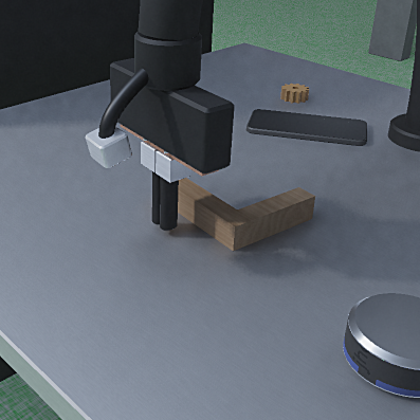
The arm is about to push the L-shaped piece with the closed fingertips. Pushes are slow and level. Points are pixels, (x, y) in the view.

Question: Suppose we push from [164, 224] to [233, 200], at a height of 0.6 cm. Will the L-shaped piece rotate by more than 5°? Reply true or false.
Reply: true
